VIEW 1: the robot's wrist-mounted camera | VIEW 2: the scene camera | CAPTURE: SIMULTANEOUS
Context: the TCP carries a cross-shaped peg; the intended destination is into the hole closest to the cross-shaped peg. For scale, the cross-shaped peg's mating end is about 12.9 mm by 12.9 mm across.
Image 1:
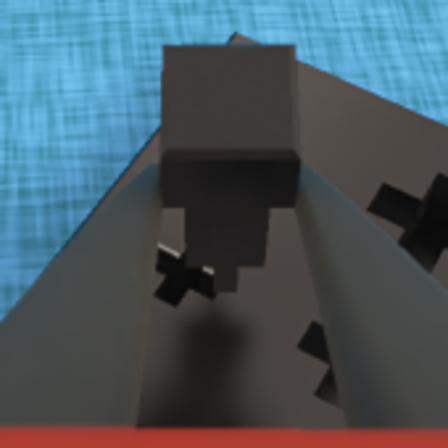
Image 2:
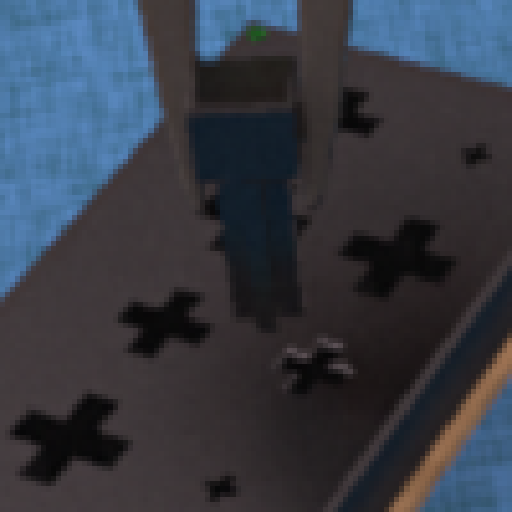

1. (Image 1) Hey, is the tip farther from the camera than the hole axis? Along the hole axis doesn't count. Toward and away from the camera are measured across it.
No
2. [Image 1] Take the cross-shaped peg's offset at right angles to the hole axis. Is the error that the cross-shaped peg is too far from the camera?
No
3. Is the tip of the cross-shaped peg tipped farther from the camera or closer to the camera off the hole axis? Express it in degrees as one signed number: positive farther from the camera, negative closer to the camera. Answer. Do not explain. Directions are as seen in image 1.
+9
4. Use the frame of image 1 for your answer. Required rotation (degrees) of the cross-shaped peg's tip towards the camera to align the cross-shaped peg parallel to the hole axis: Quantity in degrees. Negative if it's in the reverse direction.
+9
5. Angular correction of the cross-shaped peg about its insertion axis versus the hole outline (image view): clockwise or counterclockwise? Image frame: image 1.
clockwise
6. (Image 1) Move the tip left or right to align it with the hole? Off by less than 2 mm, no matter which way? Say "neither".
Left
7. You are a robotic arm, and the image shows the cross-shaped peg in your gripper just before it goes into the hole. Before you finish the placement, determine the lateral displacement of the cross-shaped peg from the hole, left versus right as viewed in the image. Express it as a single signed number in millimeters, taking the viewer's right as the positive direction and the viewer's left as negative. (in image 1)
+6.7 mm
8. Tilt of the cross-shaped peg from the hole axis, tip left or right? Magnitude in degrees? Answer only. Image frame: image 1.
Right, 3 degrees
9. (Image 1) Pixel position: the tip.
(225, 257)
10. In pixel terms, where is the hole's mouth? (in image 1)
(184, 271)
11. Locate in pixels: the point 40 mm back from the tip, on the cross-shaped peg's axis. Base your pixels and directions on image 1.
(228, 130)
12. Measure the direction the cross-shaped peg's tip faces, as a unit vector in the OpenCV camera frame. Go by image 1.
[0.03, 0.50, 0.87]
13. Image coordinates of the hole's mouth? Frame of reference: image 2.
(312, 368)
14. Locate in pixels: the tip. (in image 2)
(270, 314)
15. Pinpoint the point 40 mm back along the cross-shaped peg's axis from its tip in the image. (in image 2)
(246, 124)
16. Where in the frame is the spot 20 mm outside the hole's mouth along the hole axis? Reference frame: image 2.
(294, 289)
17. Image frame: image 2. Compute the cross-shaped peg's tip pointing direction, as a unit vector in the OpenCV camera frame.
[0.01, 0.75, 0.66]
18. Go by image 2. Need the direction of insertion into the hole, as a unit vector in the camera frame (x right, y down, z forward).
[0.07, 0.64, 0.77]
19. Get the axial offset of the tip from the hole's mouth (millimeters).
10.7 mm
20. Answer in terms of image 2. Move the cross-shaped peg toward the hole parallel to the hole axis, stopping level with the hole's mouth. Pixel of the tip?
(279, 356)
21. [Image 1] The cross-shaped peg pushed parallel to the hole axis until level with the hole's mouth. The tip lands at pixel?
(220, 292)
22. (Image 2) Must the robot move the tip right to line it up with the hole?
Yes
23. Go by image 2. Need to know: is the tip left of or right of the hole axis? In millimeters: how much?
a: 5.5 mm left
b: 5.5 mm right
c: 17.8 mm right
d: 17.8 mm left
a
